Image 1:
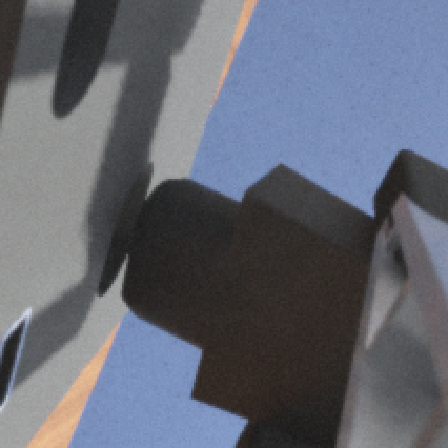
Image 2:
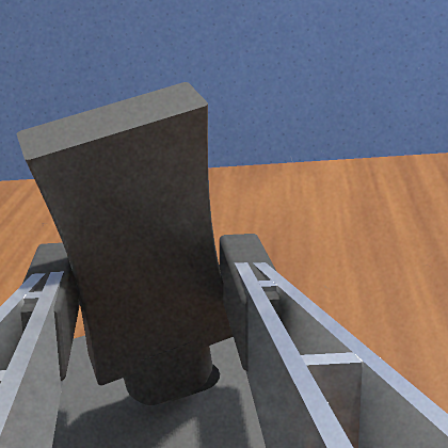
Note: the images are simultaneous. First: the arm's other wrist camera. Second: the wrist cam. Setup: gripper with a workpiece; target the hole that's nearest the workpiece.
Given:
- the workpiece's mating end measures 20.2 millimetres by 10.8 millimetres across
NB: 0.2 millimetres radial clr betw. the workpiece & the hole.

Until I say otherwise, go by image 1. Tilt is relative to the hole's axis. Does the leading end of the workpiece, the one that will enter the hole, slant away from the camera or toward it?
away
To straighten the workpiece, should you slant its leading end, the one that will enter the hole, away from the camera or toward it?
toward
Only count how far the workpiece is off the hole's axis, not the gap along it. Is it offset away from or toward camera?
Toward
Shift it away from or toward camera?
Away
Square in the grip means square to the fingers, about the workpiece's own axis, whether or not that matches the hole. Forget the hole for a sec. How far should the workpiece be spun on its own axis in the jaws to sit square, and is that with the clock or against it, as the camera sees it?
16 degrees with the clock
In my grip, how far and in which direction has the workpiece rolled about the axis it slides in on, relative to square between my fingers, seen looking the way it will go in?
16° counterclockwise
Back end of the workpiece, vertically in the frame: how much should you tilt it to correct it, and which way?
2°, up
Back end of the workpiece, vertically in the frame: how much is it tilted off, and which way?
2°, down
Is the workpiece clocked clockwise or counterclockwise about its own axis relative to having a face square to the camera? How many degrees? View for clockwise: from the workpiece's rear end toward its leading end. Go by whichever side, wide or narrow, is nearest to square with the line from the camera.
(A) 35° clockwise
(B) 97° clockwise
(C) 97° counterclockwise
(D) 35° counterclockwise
D
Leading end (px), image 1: (148, 242)
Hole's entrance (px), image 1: (125, 230)
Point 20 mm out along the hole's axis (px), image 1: (266, 290)
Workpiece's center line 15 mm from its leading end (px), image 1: (252, 291)
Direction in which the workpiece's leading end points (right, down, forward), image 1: [-0.89, -0.40, 0.20]
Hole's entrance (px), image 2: (177, 381)
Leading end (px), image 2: (170, 380)
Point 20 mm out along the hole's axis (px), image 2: (166, 310)
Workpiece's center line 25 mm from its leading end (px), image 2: (152, 301)
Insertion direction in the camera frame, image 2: [0.14, 0.91, 0.39]
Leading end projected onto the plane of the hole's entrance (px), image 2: (173, 395)
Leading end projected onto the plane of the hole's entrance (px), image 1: (118, 229)
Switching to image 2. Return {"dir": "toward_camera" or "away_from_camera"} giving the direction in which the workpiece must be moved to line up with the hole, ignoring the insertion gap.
{"dir": "away_from_camera"}
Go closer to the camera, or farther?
Farther.
